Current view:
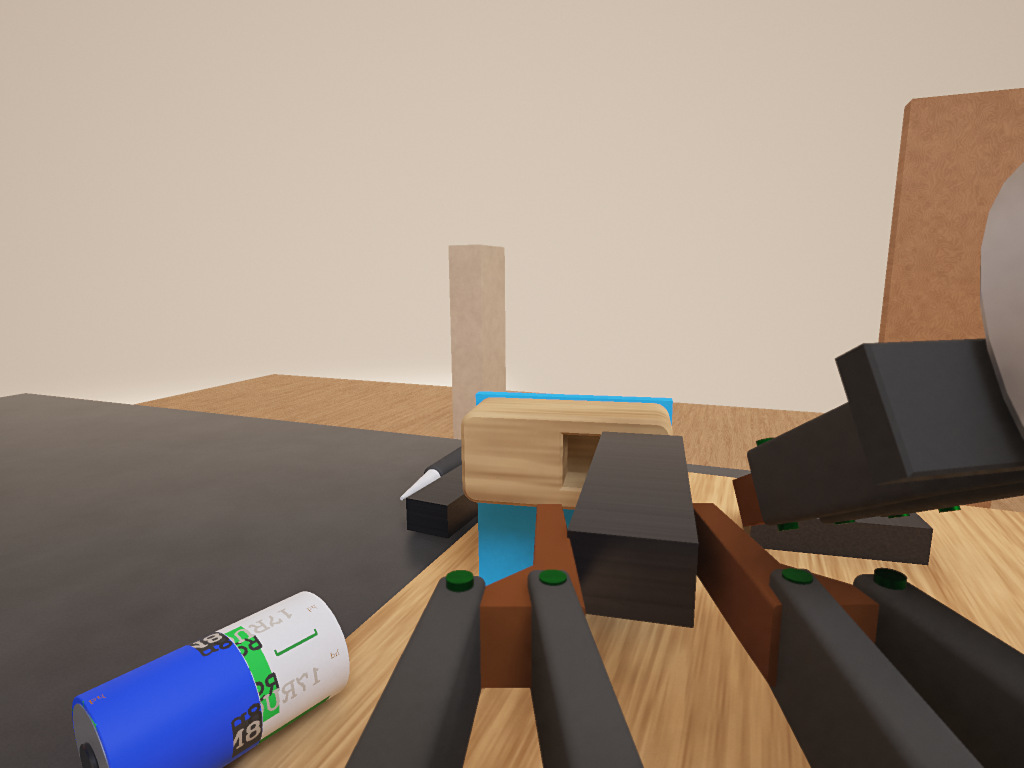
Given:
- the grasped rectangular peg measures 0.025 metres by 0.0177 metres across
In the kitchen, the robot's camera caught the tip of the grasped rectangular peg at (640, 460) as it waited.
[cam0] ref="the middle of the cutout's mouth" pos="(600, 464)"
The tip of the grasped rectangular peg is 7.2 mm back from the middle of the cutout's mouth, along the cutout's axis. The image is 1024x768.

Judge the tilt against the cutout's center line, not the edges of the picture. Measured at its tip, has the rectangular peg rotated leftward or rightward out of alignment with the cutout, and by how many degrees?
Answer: Rightward, 2.3°
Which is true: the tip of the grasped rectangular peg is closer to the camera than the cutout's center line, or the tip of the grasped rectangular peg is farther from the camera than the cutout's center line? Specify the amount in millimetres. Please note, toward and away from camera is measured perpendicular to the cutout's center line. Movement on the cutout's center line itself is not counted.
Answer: Closer, 5.0 mm
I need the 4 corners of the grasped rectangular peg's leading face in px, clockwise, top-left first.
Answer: (602, 431), (682, 435), (679, 489), (601, 483)
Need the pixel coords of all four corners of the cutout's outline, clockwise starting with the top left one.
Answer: (562, 435), (641, 439), (639, 492), (562, 487)
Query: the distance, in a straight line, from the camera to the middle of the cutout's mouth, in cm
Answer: 20.1 cm
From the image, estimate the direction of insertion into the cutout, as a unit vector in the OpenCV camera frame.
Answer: [0.20, -0.18, 0.96]
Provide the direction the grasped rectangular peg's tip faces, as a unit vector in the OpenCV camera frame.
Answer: [0.24, -0.18, 0.95]
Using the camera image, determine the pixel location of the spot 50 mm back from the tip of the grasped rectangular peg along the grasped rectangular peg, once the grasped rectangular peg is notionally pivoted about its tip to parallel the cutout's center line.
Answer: (643, 525)
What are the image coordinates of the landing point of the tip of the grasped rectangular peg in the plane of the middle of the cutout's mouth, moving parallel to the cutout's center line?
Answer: (640, 453)
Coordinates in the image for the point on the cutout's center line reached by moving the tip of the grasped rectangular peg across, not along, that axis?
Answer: (599, 470)
